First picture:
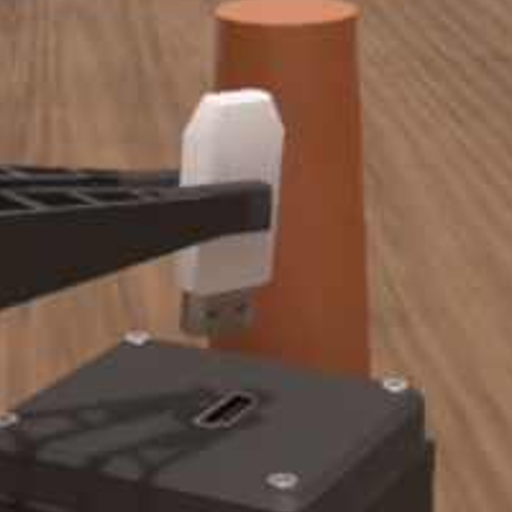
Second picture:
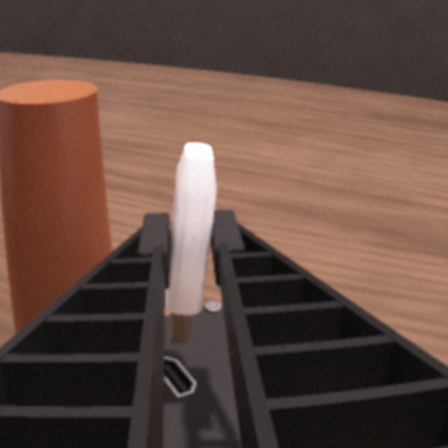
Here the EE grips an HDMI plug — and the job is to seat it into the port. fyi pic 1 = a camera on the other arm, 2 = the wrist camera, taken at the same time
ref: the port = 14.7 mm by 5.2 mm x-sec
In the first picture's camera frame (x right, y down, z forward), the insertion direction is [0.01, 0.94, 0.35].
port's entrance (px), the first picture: (229,410)

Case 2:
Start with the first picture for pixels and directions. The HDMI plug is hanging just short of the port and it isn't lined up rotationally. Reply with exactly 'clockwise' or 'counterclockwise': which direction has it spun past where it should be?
clockwise

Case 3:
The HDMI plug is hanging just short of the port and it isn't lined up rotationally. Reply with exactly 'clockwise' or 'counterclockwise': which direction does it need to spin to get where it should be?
counterclockwise
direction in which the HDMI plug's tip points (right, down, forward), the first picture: [-0.09, 0.92, 0.39]
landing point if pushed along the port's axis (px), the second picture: (180,382)

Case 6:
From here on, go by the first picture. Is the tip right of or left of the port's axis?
left
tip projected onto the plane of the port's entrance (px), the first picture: (220,416)
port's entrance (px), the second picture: (175,374)
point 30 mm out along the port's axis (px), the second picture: (173,276)

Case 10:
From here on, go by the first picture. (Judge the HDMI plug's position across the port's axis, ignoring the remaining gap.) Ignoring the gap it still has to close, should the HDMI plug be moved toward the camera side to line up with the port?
No

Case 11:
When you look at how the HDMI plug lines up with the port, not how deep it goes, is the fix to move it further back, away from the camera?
Yes

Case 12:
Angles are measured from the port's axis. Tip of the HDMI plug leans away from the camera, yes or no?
Yes

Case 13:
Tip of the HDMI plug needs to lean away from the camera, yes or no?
No
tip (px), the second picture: (180,327)
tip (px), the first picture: (218,328)
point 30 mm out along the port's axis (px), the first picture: (225,256)
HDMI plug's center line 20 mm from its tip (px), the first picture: (226,224)
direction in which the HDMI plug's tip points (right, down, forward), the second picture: [-0.12, 0.95, 0.30]

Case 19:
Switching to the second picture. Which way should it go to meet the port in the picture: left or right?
Left
